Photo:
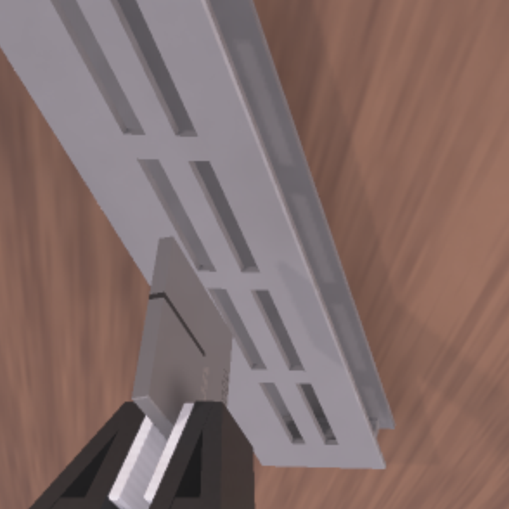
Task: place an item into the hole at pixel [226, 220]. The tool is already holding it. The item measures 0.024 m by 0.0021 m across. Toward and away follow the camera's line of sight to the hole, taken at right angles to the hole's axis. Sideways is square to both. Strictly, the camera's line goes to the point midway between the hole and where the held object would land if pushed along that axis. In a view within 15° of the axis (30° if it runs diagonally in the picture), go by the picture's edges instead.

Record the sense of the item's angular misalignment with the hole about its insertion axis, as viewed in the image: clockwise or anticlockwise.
anticlockwise
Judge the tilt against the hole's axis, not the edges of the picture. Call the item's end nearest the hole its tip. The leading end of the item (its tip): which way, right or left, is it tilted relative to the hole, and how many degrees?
Left, 12°
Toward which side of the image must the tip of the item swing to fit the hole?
Right
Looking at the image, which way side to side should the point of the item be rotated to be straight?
Right
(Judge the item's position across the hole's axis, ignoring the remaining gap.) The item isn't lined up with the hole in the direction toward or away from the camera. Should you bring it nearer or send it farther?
Nearer
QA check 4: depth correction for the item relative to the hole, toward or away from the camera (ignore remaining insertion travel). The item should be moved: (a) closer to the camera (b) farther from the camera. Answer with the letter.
a
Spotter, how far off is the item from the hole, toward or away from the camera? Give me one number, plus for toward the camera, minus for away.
-4.5 mm
